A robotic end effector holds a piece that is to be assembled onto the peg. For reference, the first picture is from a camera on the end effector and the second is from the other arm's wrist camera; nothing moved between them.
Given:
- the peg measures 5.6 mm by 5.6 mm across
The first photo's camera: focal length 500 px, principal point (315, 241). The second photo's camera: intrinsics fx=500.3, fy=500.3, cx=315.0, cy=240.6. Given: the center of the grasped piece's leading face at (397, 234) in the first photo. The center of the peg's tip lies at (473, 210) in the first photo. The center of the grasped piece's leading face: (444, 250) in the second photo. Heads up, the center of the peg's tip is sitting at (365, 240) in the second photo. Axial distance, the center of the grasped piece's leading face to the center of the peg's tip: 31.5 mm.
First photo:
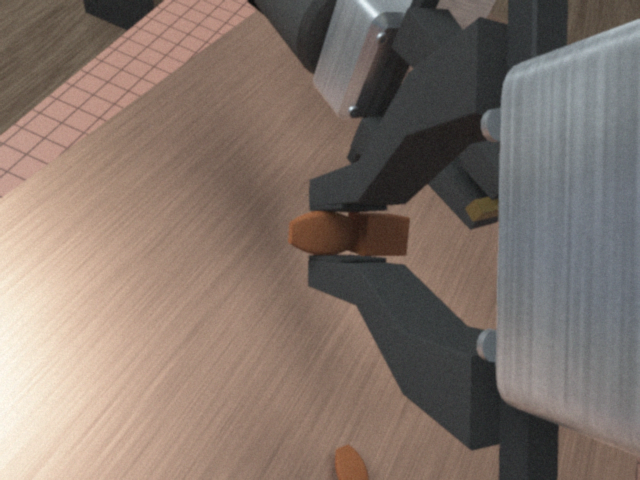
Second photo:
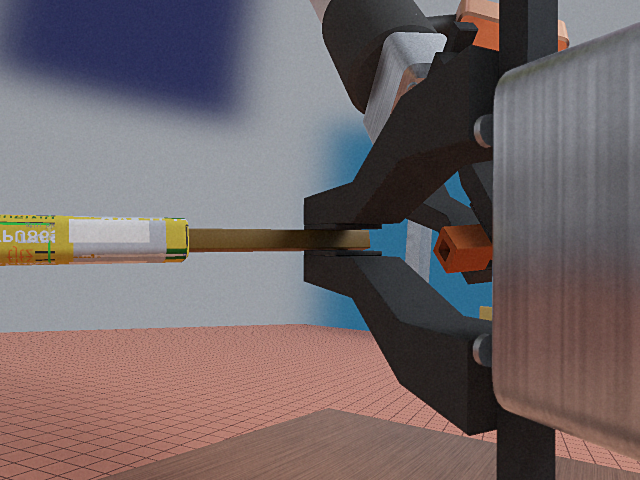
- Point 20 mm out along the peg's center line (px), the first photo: (429, 220)
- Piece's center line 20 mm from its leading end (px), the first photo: (341, 233)
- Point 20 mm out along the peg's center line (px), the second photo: (417, 240)
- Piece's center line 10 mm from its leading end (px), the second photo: (469, 247)
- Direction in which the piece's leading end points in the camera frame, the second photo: [-0.96, 0.08, -0.26]
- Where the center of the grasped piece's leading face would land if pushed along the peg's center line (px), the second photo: (364, 251)
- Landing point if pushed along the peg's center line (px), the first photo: (469, 217)
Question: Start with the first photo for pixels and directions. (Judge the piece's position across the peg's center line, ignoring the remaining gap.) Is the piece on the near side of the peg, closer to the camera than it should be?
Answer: No
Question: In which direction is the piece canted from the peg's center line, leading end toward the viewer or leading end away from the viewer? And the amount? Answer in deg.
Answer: 2 degrees toward
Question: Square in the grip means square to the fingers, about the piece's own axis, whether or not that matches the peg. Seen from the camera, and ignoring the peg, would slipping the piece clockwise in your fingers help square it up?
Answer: No
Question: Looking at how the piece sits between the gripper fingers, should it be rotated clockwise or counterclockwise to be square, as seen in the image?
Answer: Counterclockwise
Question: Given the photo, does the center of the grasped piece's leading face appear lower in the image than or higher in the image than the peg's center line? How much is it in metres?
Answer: 0.002 m lower
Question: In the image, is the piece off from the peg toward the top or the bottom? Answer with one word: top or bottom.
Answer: bottom
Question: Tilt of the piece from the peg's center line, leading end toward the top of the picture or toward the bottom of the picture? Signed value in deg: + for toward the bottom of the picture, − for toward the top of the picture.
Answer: 11
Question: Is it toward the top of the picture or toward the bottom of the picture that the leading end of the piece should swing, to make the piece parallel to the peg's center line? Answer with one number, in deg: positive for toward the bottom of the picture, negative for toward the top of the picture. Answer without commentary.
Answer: -11
